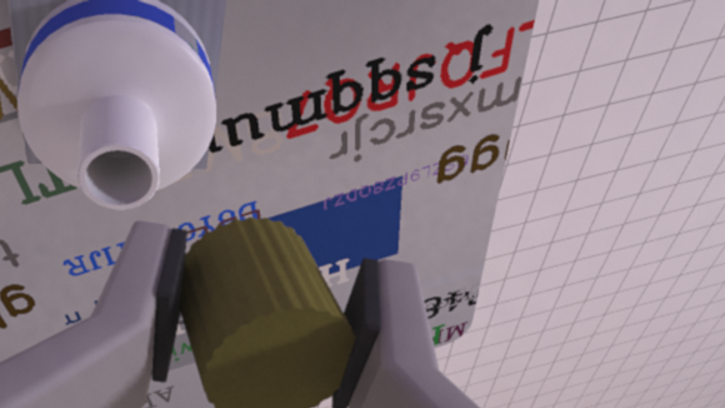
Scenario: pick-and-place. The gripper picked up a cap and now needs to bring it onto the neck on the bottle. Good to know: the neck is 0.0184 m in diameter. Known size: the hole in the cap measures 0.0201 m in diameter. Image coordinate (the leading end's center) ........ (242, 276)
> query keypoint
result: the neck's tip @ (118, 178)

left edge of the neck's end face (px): (78, 181)
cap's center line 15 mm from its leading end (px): (267, 335)
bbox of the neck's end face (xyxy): [77, 144, 159, 210]
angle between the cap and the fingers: 21°
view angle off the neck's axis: 37°
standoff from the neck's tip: 4.70 cm
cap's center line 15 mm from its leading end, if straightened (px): (253, 344)
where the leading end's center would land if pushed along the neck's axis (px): (217, 120)
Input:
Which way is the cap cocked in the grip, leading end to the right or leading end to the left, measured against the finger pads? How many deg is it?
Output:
19° left
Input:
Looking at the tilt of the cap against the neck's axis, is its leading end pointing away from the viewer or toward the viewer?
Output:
away
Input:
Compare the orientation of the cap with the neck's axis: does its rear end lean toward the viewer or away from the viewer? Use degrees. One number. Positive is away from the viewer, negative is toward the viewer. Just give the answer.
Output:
-6
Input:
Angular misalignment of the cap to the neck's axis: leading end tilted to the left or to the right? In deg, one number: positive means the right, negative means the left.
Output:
-8
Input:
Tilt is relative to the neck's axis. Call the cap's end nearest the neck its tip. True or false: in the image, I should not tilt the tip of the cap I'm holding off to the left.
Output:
True
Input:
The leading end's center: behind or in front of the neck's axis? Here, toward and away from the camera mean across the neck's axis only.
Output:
in front
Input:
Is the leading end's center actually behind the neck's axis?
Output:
no
